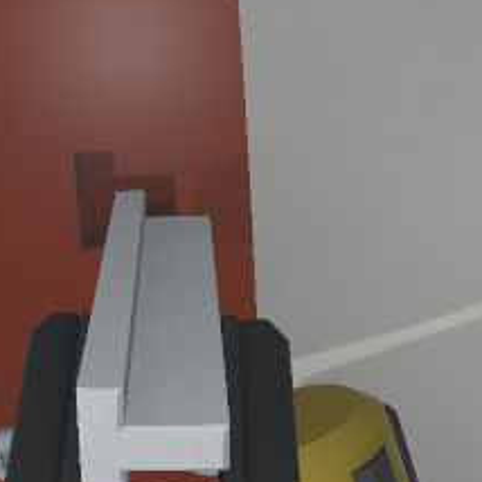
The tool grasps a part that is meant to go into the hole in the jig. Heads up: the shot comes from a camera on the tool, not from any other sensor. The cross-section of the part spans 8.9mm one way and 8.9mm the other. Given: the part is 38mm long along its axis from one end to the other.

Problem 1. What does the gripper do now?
Swing the part's rear end 3 degrees to the right and 9 degrees toward the top of the picture, pivoting on its tip. Turn it 2 degrees anticlockwise, as seen from its rear end. Move the part 3.5 mm to the left and 2.6 mm toward the top of the picture. Then guide it straight in.

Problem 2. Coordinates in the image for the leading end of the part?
(163, 231)

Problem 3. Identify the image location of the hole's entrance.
(127, 198)

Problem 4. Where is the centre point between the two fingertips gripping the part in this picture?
(159, 328)

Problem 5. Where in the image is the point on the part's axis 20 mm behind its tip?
(160, 321)

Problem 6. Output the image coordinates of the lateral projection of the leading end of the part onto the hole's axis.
(127, 206)

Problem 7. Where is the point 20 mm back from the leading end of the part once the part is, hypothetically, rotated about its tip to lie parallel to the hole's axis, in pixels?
(173, 284)
